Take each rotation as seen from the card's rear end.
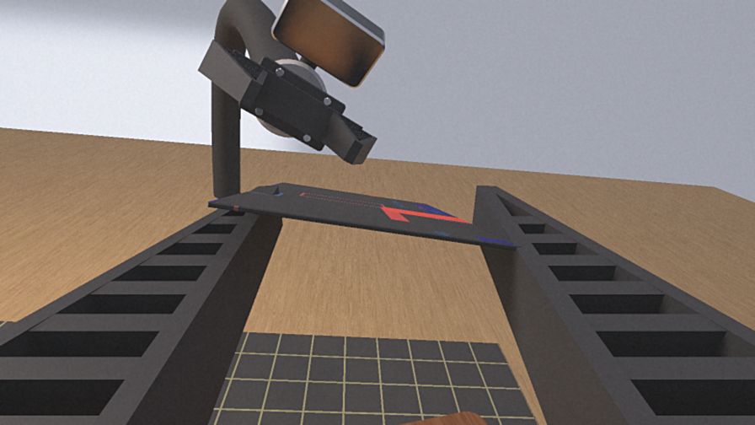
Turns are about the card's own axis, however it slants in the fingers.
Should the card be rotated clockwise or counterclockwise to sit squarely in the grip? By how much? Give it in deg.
Counterclockwise, 9°
